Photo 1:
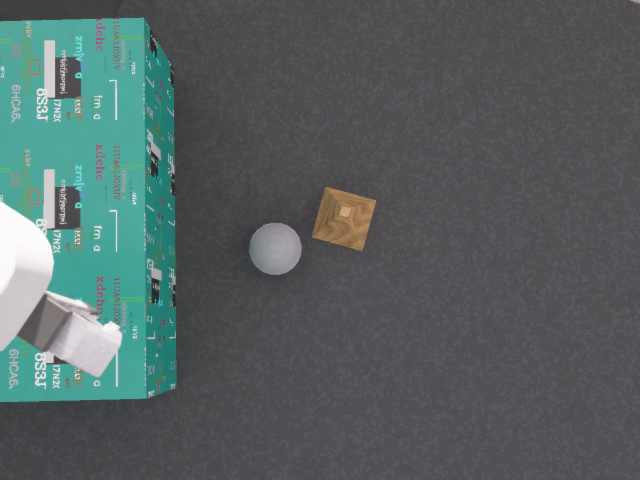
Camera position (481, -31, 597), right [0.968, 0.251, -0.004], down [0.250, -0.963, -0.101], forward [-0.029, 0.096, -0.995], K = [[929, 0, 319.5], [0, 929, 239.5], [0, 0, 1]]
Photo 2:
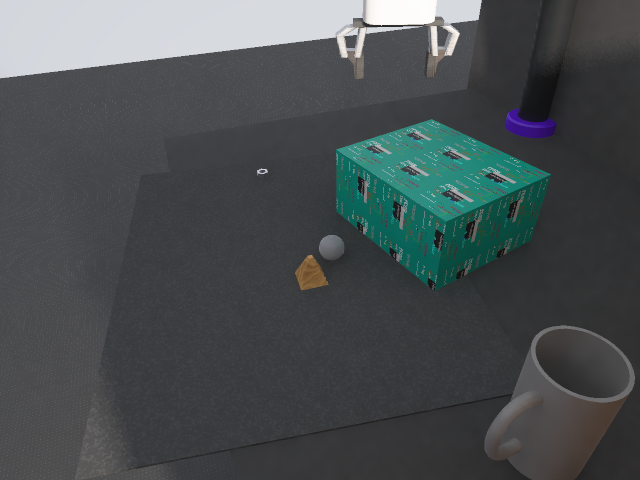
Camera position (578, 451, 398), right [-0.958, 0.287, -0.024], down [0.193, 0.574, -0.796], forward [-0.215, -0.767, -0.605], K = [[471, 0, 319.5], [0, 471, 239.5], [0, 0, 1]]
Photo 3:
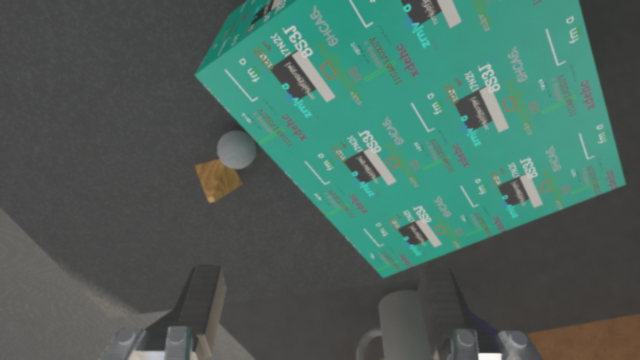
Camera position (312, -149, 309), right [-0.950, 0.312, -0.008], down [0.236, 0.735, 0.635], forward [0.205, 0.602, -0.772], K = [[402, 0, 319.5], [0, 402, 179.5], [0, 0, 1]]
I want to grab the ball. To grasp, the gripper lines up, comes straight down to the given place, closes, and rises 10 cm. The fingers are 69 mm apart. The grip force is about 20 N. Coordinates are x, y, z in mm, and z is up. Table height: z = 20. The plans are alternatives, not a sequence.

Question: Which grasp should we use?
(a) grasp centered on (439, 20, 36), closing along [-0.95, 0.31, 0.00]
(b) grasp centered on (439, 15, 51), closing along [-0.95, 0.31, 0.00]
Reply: (a)

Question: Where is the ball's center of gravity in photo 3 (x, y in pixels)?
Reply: (236, 149)

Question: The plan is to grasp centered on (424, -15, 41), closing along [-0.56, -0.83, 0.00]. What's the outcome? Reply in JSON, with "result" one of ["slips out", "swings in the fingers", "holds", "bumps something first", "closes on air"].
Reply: {"result": "bumps something first"}
